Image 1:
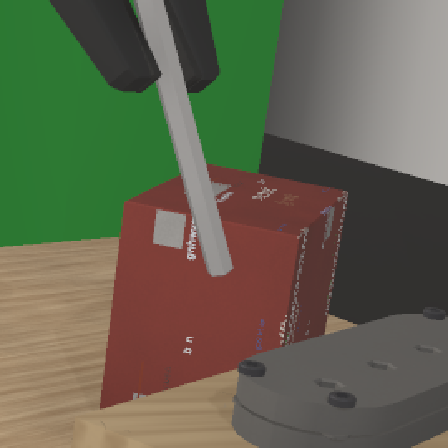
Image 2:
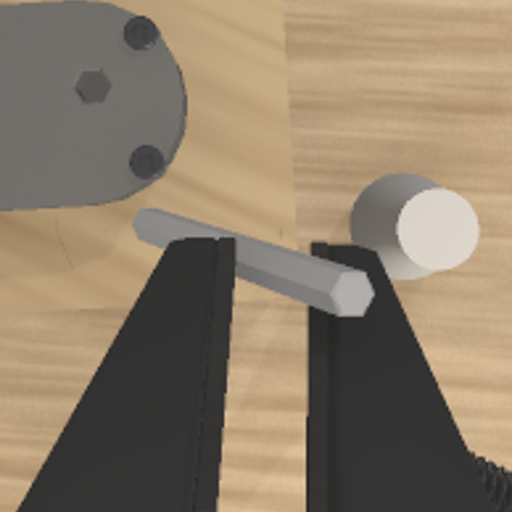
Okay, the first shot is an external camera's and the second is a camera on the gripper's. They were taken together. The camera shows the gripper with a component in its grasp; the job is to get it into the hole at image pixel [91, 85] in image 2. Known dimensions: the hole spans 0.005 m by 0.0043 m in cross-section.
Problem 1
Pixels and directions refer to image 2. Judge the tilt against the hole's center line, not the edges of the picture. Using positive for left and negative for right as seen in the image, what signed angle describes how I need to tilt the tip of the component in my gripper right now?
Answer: -25.6°

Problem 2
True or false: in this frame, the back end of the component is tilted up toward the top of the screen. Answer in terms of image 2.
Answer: False

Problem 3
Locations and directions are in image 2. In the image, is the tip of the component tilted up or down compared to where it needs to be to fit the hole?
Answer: up

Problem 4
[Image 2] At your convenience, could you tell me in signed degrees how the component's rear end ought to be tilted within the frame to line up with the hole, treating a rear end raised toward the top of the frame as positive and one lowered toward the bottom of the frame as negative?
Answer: +6.3°

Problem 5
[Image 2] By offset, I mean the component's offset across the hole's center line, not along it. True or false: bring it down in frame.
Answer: False

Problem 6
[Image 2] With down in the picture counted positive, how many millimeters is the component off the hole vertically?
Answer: 19.4 mm

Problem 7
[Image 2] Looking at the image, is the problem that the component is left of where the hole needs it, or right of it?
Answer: It's right of it.
